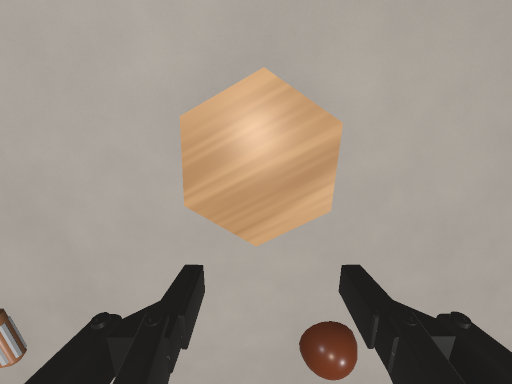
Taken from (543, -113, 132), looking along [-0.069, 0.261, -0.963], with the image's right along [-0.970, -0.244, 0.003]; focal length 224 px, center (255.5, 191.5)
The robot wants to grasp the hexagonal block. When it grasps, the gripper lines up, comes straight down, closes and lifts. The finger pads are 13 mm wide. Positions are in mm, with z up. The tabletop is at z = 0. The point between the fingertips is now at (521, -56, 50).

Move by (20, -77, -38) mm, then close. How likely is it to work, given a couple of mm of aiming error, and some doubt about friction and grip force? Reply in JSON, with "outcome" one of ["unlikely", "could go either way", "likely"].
{"outcome": "unlikely"}

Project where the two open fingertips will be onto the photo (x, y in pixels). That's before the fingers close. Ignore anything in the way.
(210, 92) and (326, 92)

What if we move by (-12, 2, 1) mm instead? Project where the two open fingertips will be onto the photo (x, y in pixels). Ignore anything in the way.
(230, 288) and (365, 288)

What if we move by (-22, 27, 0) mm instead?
(239, 335) and (364, 335)

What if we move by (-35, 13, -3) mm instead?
(274, 312) and (397, 311)

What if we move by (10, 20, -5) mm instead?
(178, 302) and (301, 301)

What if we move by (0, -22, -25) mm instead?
(223, 210) and (336, 209)

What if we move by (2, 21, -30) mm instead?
(206, 274) and (305, 274)
